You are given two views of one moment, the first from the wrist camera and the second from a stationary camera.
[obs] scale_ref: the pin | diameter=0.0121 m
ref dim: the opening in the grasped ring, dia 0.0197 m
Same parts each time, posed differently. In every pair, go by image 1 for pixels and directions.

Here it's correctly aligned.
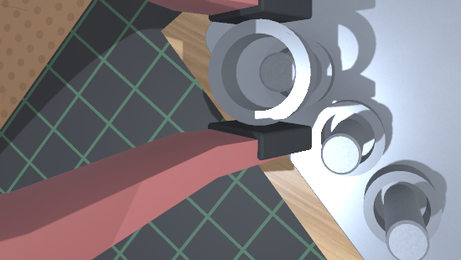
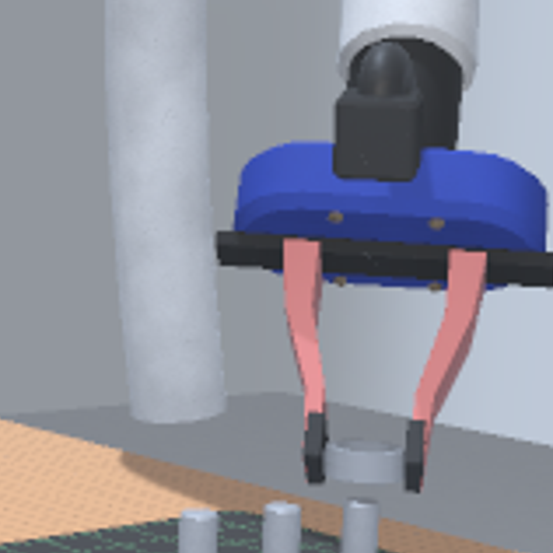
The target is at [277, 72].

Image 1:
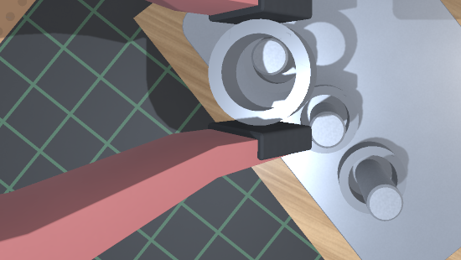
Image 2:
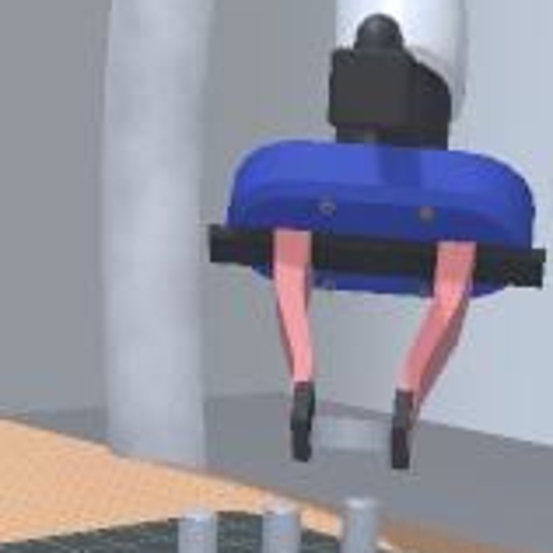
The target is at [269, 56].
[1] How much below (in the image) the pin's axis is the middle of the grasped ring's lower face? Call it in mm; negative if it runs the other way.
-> 4.9

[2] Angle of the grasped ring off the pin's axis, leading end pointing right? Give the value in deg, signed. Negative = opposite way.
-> 10

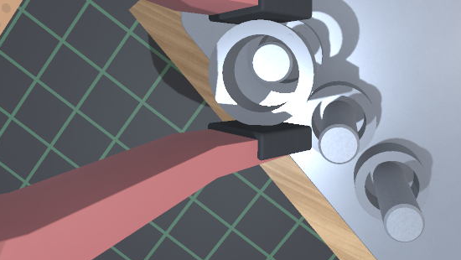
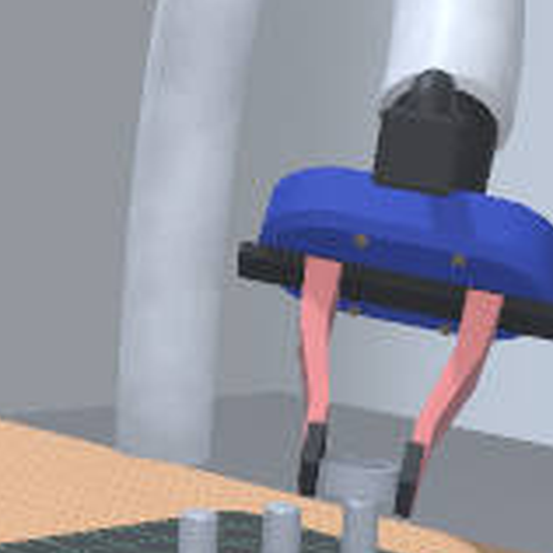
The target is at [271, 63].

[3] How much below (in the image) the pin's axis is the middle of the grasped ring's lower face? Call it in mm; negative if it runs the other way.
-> 1.9

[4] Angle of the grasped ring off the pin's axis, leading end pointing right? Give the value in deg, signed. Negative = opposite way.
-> 2

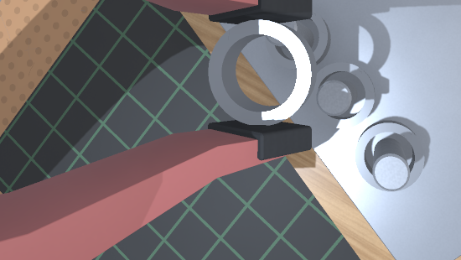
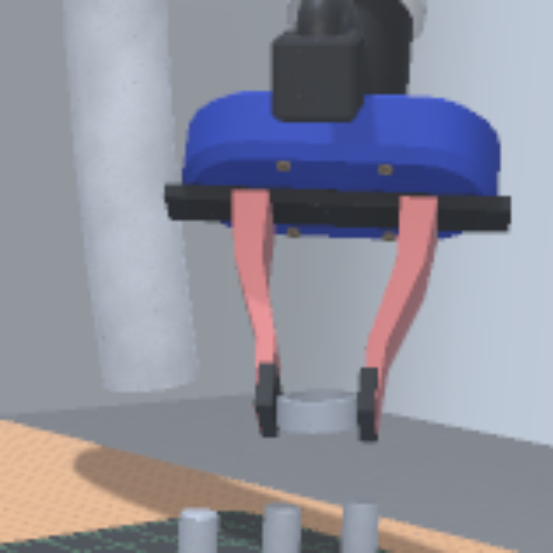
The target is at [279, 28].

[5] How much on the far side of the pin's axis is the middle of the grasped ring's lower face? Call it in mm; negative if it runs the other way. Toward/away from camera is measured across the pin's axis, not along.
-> -8.7

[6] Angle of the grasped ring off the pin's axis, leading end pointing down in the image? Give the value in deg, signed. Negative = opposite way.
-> -5
